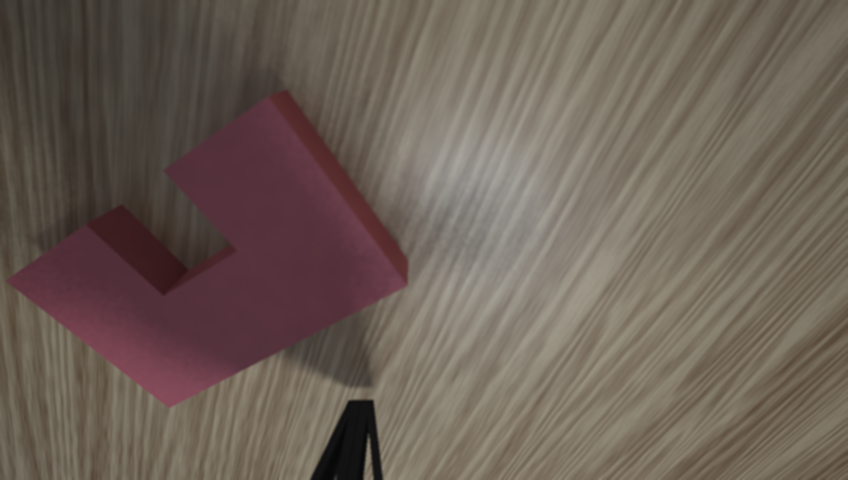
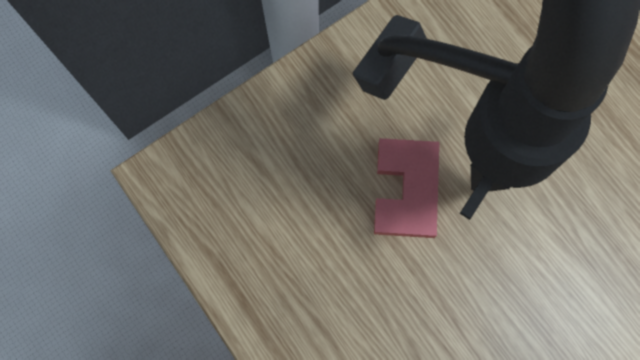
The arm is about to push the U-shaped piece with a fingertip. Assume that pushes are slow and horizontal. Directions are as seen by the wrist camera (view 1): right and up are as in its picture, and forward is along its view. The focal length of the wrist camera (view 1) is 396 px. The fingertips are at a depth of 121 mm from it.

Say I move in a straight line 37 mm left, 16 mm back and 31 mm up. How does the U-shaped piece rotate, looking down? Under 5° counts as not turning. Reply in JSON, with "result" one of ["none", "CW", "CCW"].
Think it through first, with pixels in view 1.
The push goes from (361, 406) to (213, 317).
In view 1, it goes mostly left.
The center of mass is at (225, 276).
The push's line passes below the center of mass.
Pushing left, below the center of mass, turns it clockwise.
Answer: {"result": "CW"}
